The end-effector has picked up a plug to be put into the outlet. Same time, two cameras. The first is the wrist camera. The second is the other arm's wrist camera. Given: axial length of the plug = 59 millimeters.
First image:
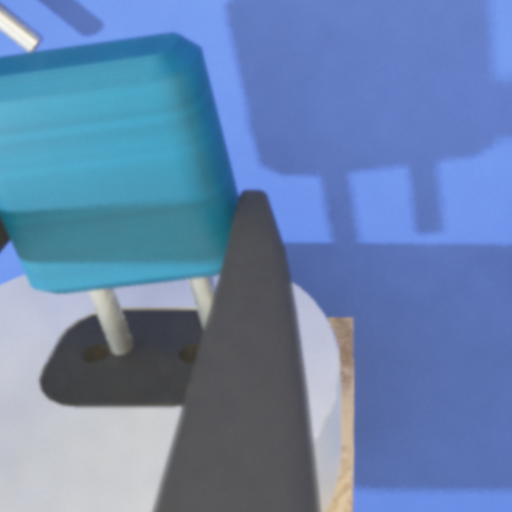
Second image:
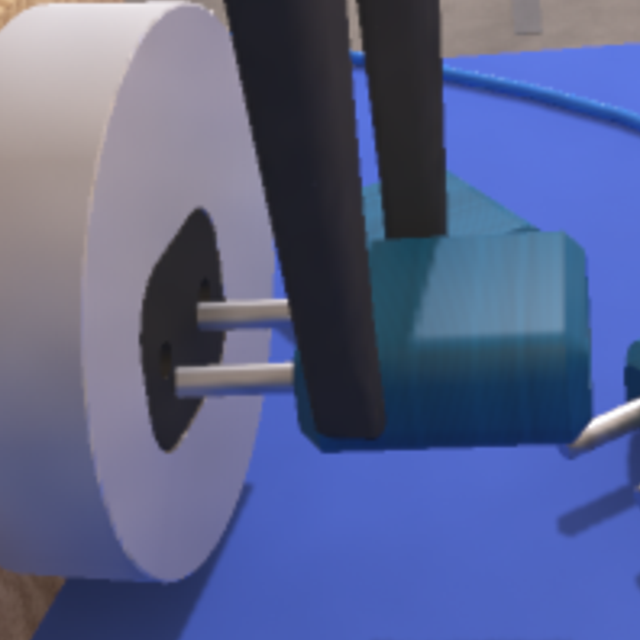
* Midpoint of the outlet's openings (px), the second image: [185, 327]
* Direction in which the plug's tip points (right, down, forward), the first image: [0.14, 0.86, 0.49]
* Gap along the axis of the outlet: 1.7 mm
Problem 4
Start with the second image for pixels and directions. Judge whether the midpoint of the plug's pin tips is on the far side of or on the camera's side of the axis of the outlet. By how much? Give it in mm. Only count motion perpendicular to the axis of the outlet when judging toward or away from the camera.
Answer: Camera's side, 4.1 mm
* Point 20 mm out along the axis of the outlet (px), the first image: [129, 268]
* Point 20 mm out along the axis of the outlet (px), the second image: [314, 331]
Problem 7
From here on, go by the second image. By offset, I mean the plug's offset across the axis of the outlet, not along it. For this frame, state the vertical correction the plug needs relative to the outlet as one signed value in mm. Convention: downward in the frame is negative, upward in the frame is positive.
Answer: +3.2 mm
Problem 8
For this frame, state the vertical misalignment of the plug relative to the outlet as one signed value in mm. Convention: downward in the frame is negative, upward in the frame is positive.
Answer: -3.2 mm
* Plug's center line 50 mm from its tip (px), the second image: [527, 334]
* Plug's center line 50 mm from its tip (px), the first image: [91, 107]
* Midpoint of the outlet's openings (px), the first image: [144, 353]
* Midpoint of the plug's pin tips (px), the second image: [186, 349]
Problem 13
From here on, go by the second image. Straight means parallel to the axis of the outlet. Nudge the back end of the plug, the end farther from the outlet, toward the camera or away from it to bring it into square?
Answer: Toward the camera
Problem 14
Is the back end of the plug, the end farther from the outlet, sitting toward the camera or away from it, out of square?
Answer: Away from it
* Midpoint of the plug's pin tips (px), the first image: [170, 344]
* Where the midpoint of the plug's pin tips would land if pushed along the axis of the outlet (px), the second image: [175, 348]
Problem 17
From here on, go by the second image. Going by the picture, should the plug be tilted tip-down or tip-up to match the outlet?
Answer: tip-up
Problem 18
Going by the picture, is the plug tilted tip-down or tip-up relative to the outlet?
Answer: tip-down
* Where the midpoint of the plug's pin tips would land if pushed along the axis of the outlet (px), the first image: [171, 350]
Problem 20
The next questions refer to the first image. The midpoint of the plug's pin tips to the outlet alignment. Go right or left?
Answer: Left
